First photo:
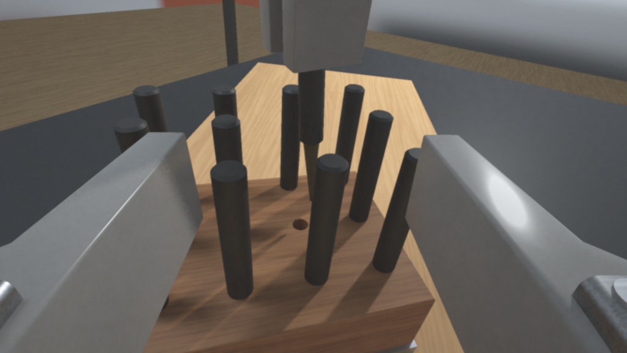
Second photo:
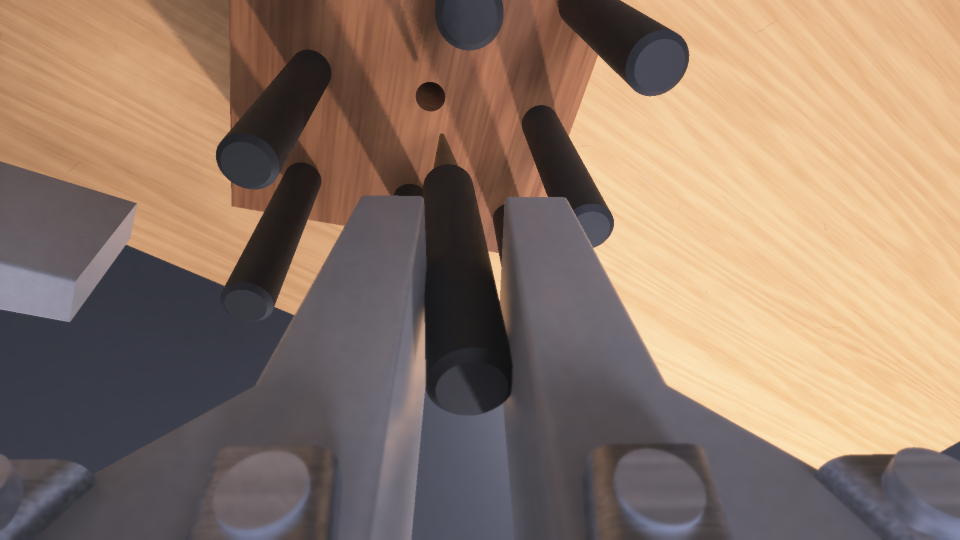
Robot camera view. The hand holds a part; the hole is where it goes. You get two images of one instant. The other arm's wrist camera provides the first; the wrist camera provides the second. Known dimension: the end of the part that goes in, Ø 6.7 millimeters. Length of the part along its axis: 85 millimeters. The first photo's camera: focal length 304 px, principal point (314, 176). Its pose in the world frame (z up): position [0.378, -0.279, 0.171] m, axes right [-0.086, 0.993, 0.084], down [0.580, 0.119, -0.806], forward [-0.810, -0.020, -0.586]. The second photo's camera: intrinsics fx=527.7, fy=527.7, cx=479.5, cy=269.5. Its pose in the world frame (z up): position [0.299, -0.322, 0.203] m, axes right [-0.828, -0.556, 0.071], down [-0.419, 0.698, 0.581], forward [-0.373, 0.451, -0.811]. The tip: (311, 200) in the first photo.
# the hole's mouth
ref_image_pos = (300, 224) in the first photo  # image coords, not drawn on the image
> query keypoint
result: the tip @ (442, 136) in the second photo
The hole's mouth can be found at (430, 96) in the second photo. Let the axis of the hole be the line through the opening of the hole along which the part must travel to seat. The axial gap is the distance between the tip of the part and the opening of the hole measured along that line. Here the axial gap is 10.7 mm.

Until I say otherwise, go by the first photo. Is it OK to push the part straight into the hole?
No. Tilt the part's back end 4.2 degrees right, pivoting on its tip. Move the part 0.0039 m left and 0.0053 m toward the camera. Then slide it straight in.
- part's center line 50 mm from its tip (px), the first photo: (311, 95)
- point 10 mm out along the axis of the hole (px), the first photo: (301, 208)
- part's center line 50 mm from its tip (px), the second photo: (453, 231)
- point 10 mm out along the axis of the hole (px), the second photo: (430, 110)
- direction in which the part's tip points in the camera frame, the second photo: [-0.10, -0.52, 0.85]
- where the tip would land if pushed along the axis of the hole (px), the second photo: (441, 120)
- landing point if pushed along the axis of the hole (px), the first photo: (309, 217)
